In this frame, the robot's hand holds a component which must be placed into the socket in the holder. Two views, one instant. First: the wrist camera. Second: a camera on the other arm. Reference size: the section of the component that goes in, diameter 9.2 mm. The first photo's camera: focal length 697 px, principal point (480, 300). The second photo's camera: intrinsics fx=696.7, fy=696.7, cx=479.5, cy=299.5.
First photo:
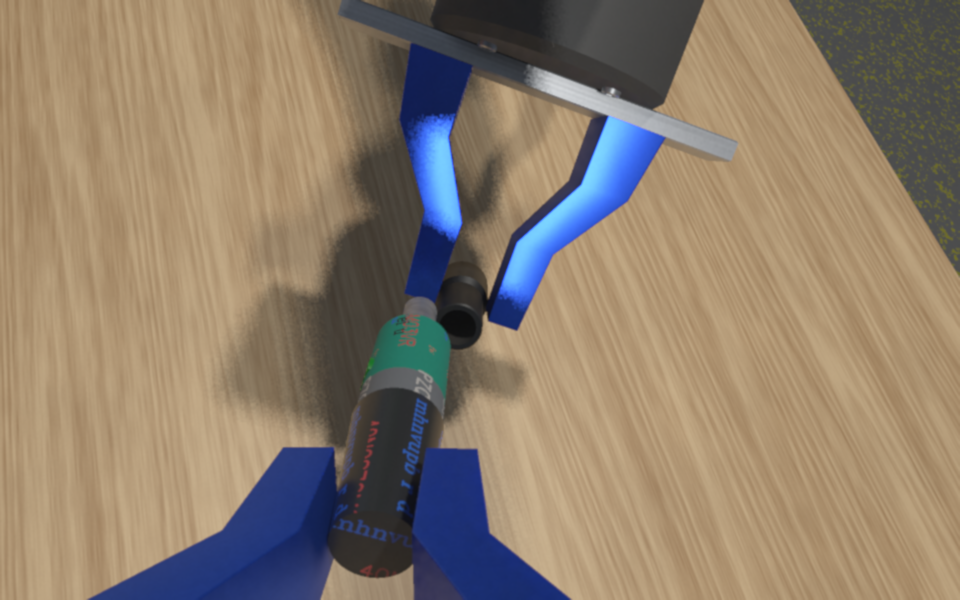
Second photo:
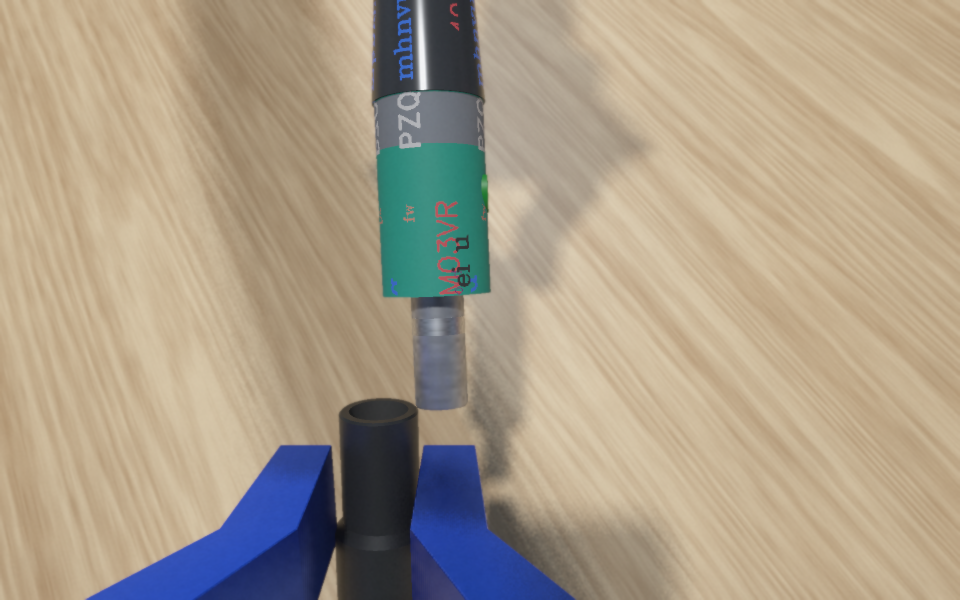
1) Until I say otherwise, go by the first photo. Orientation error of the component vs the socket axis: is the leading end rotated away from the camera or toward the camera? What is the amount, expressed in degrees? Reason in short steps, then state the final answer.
If it were straight, the component would be seen about 20° from end-on
It's seen about 28° from end-on
Its back end leans 28 - 20 = 8° away from the camera, so its leading end points toward the camera
Answer: 8° toward
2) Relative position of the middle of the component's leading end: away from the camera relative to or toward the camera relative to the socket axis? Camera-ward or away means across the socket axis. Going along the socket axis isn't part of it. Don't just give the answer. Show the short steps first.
The first photo: leading end at (420, 311), socket at (457, 327)
The second photo: leading end at (441, 405), socket at (378, 409)
Let g be the gap along the axis, d the offset away from the first photo's camera, and s the offset to the right in the first photo
s ≈ -10.9 mm
In the first photo it looks -3.3 mm out along the axis: 0.36 g + 0.93 d + 0.07 s = -3.3
In the second photo it looks 0.3 mm out along the axis: 0.94 g + 0.33 d = 0.3
Solving: g = 1.5 mm, d = -3.3 mm
Answer: toward
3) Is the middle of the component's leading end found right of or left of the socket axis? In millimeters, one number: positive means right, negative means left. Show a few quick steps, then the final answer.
Leading end at (420, 311), socket at (457, 327)
Gap along the axis ≈ 1.4 mm
Pushed straight in, it lands at (420, 309)
Its miss has a component of 39.4 px left
Scale that way ≈ 3.6 px/mm
Offset = 39.4 / 3.6 = 10.9 mm
Answer: -10.9
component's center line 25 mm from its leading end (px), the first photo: (410, 358)
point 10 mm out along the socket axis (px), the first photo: (456, 340)
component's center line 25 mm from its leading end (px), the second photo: (435, 262)
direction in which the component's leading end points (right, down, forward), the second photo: [0.04, 1.00, 0.05]
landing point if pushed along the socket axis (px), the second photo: (441, 413)
